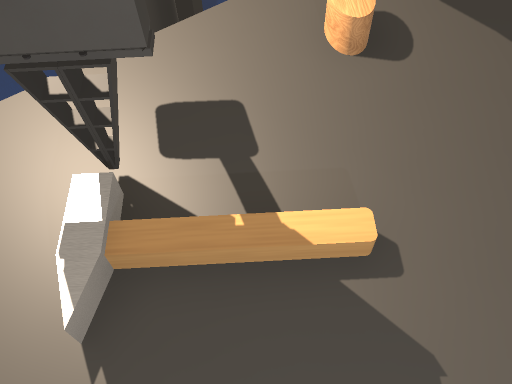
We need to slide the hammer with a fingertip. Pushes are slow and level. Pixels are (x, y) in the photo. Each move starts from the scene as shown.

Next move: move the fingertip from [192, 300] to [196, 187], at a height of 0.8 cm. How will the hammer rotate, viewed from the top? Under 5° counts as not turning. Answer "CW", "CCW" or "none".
CCW

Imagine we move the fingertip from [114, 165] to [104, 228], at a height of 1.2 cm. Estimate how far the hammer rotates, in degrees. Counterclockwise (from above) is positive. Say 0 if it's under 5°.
0

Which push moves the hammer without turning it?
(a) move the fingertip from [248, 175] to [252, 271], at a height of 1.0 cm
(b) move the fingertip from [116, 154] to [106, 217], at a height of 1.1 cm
(b)

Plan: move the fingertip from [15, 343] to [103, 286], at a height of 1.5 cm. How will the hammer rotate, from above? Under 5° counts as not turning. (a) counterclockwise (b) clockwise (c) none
a

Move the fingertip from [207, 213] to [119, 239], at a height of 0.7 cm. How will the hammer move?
It slides, and turns clockwise by about 10° (seen from above).

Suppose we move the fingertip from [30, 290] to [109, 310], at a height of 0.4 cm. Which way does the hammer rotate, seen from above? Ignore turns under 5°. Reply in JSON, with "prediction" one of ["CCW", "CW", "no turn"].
{"prediction": "CCW"}

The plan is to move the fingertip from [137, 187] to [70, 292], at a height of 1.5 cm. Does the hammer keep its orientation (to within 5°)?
No

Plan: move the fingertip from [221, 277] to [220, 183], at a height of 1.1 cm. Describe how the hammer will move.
It slides, and turns counterclockwise by about 35° (seen from above).

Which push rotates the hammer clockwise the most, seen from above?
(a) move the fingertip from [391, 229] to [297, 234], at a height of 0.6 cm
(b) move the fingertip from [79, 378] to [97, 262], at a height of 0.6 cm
(b)

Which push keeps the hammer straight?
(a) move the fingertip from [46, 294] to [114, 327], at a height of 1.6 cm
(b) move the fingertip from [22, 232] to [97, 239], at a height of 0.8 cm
(b)
